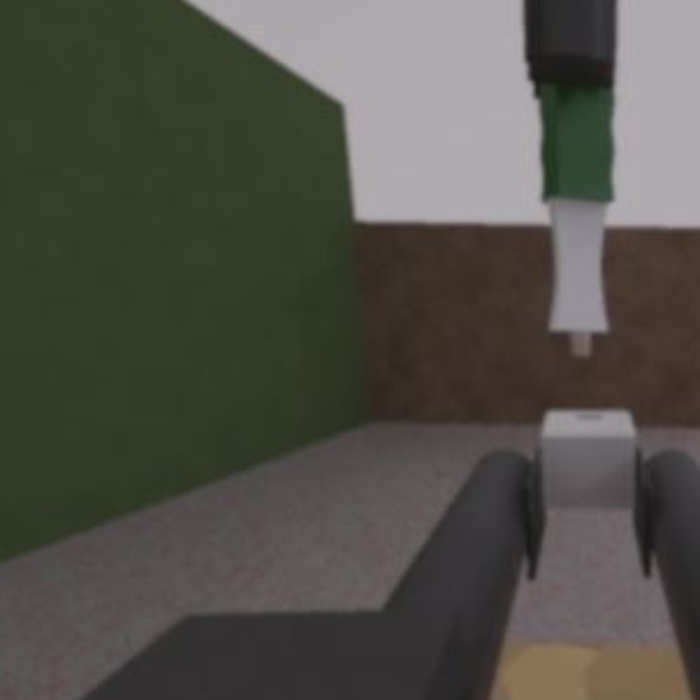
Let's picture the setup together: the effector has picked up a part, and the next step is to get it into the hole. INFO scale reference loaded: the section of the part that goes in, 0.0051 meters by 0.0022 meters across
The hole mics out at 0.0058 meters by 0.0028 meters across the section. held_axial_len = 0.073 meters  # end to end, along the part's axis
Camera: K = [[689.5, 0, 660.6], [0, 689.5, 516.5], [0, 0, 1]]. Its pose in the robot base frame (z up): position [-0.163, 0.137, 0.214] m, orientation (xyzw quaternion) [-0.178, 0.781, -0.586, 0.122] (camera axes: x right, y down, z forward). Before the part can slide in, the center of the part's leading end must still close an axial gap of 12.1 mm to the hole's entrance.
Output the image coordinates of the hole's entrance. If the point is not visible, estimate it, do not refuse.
(589, 417)
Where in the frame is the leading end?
(578, 355)
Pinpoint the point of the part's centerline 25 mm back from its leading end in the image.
(577, 233)
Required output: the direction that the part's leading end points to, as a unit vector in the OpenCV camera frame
[-0.02, 0.97, 0.26]
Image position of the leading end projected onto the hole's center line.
(588, 360)
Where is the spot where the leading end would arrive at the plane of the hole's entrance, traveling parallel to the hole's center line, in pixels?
(579, 409)
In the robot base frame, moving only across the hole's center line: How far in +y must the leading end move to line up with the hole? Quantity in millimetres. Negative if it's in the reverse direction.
5.2
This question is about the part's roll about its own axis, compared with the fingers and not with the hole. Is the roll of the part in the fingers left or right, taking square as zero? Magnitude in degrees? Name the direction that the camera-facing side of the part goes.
Hard to tell from this view: probably between 20° left and 27° right. I'd look again from closer, or from another side.
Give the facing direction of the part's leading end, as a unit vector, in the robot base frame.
[-0.01, 0.02, -1.00]
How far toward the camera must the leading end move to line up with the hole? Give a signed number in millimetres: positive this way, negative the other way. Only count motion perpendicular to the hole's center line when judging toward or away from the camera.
7.4
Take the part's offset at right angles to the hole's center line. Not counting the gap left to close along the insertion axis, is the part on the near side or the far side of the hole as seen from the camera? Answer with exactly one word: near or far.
far
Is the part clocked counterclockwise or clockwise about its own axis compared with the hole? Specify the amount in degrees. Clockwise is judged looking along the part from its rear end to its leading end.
Unclear from this view: somewhere between 6° clockwise and 40° counterclockwise. I'd look again from closer, or from another side.
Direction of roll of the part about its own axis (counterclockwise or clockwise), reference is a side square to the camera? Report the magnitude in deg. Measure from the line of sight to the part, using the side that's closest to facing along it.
Can't tell exactly from this view: probably between 8° clockwise and 38° counterclockwise. A closer look or another angle would help.
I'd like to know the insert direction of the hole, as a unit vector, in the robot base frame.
[0.04, -0.07, -1.00]
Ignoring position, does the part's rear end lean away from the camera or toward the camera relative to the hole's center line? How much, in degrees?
6° away
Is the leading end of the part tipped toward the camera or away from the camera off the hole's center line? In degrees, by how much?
6° toward
